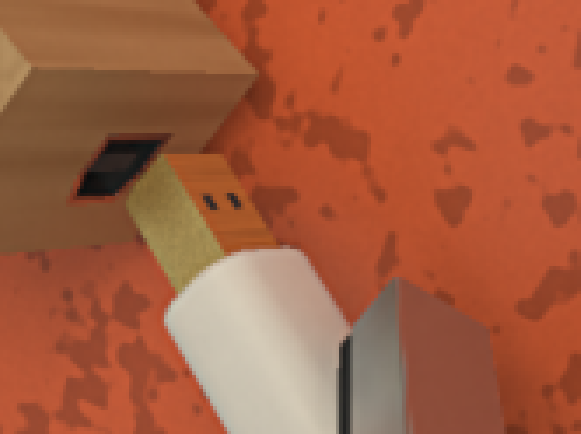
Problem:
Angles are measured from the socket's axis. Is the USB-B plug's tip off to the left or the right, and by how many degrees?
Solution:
The right, 7.8°
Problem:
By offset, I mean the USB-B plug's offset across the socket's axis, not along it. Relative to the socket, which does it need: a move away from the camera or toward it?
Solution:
away
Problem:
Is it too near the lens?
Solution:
Yes
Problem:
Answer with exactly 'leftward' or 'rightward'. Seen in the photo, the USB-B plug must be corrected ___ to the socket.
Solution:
leftward
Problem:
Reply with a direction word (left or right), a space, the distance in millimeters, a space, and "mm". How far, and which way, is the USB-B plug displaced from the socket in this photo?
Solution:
right 3 mm
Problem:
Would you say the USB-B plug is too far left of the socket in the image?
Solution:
No
